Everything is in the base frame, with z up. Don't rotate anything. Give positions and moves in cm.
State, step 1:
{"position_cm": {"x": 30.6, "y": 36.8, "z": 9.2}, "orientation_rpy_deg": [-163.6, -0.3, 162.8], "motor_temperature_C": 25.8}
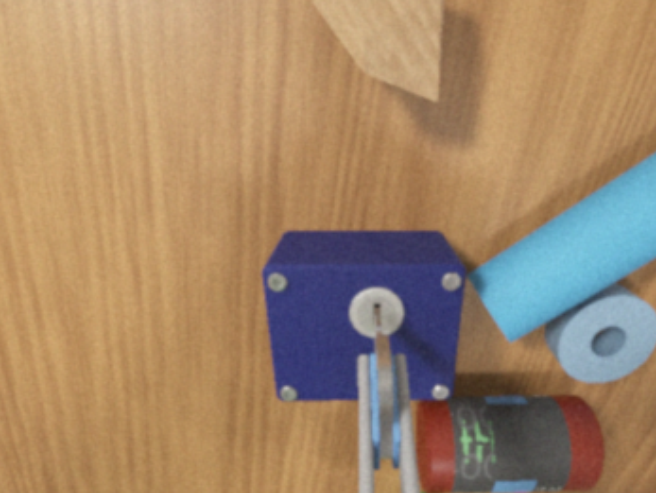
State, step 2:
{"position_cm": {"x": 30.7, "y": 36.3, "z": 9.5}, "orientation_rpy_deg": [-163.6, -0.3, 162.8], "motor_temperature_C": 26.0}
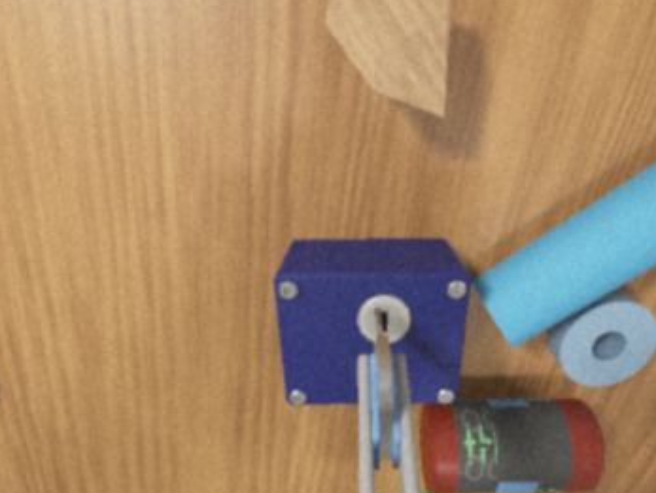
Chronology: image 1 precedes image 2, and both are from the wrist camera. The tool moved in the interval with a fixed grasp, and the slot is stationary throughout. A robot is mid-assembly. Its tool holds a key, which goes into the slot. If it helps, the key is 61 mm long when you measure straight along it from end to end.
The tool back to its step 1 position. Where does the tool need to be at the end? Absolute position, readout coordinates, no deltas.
{"x": 30.6, "y": 36.8, "z": 9.2}

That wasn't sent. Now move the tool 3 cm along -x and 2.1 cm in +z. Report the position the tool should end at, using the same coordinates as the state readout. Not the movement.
{"x": 27.7, "y": 36.3, "z": 11.6}
